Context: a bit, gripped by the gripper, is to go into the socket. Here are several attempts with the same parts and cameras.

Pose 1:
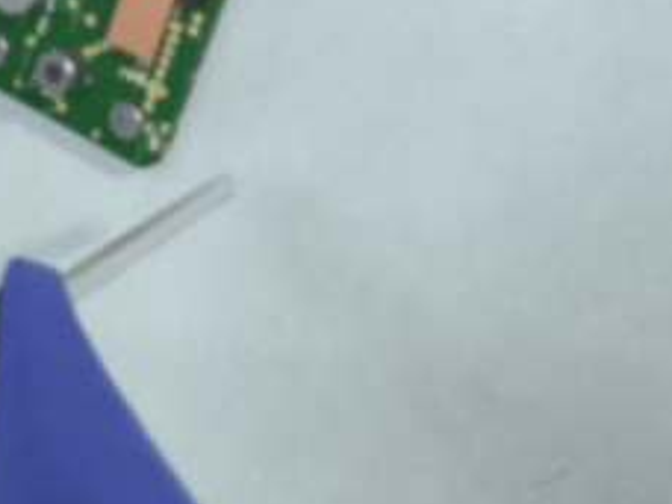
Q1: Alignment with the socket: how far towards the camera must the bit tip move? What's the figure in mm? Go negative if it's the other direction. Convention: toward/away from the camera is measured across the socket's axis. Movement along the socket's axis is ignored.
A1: -20

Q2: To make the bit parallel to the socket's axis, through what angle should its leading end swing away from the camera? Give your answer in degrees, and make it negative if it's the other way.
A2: -1.6

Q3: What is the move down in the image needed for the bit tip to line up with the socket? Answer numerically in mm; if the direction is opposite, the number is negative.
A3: -20
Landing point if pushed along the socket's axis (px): [249, 171]

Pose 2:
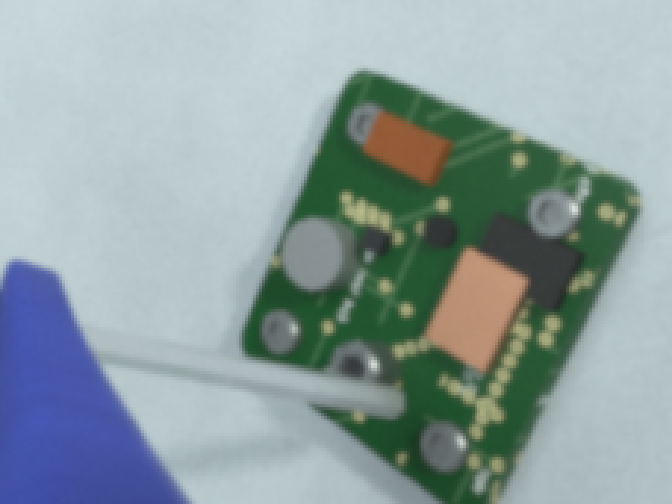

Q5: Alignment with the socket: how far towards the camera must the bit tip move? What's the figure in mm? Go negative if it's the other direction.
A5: -5

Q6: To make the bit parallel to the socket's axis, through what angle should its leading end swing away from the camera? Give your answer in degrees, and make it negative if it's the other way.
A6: 8.3

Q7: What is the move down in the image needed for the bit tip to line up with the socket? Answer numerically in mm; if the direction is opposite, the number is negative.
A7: -4

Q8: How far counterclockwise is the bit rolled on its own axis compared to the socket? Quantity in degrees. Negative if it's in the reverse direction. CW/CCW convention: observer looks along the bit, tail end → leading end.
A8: -23.6
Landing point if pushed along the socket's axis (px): [400, 402]

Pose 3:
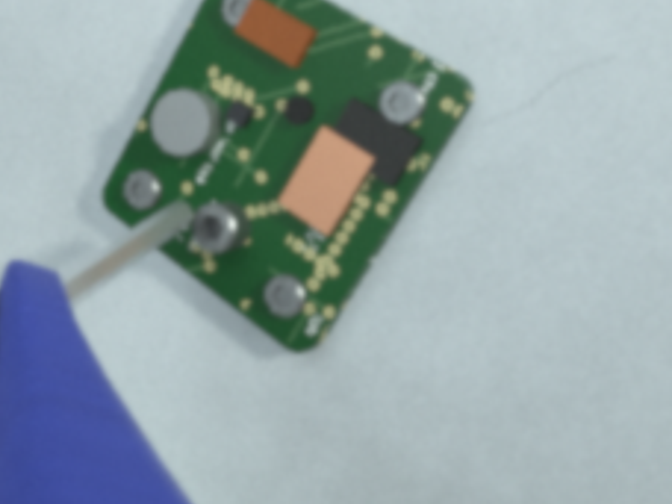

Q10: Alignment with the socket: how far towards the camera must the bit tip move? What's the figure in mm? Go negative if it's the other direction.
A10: 2

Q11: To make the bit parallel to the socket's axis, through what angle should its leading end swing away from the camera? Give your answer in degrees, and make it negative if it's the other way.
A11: -9.6

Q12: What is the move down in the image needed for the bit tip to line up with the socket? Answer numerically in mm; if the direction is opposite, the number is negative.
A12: 2
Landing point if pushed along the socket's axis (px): [191, 212]

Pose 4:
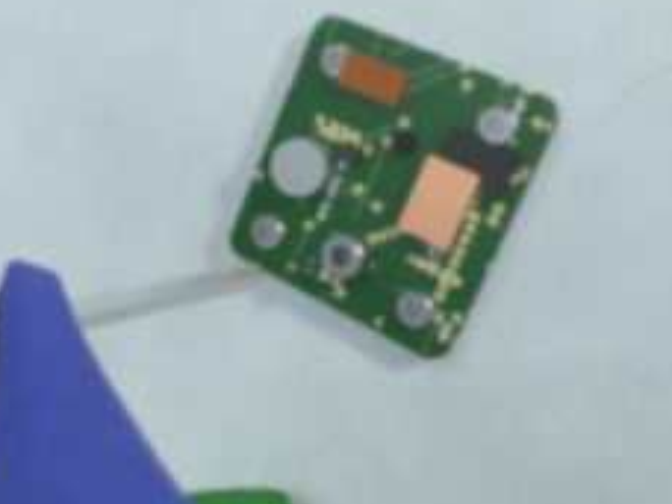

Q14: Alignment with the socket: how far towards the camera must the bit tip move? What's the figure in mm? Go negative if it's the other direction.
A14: 0

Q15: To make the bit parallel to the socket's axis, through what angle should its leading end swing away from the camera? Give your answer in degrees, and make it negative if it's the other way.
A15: 0.0

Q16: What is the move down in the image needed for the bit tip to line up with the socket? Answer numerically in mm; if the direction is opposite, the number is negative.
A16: 0
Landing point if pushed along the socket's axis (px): [340, 256]

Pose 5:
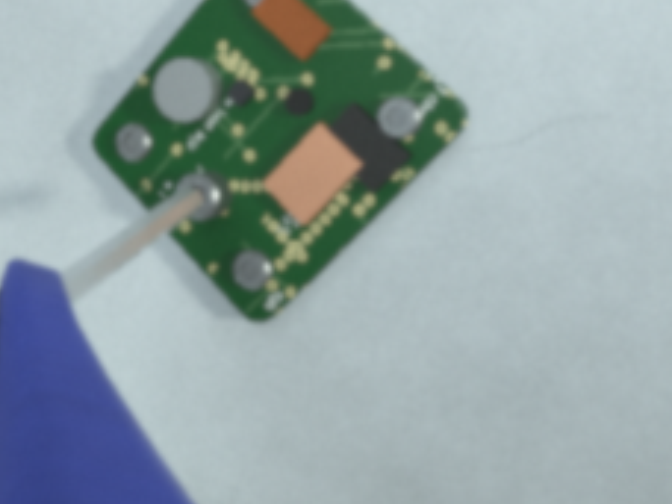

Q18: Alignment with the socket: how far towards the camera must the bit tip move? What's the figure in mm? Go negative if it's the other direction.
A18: -3

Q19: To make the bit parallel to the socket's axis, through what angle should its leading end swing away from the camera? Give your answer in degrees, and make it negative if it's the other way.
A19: -4.6
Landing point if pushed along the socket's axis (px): [216, 192]

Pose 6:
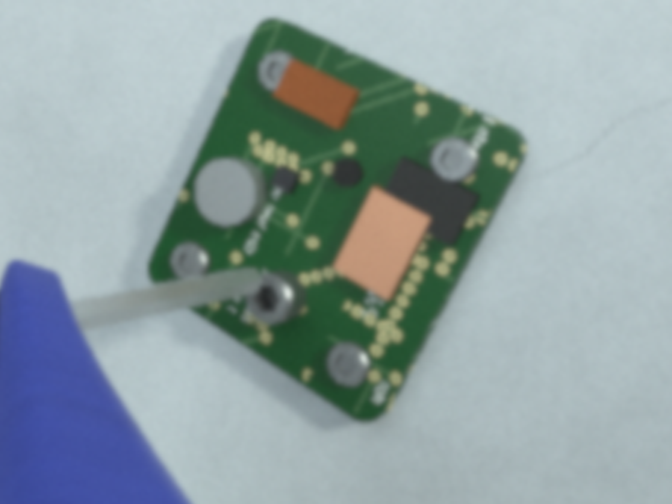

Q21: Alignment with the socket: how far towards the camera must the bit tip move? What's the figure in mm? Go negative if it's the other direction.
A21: 0

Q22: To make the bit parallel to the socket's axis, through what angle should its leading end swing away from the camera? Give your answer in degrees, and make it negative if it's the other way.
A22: -0.5

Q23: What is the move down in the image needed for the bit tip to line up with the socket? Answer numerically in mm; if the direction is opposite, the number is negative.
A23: 2
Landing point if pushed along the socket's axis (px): [258, 278]
